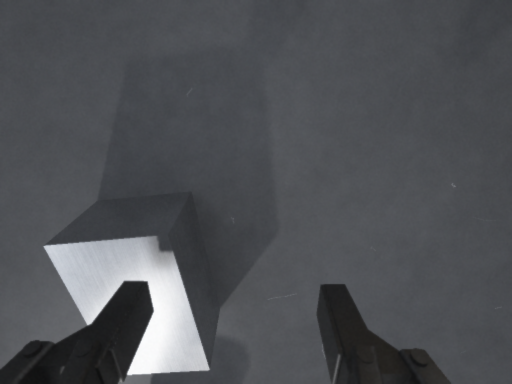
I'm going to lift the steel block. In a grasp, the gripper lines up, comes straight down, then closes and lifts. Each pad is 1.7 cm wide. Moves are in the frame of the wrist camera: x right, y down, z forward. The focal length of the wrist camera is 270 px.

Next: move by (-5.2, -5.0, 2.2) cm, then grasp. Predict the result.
The fingers miss it, and close on air.

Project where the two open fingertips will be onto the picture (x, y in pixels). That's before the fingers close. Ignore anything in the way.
(61, 175) and (198, 176)

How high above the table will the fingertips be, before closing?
1.3 cm

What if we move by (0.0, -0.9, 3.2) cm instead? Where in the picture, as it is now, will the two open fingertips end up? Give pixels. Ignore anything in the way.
(175, 255) and (304, 257)
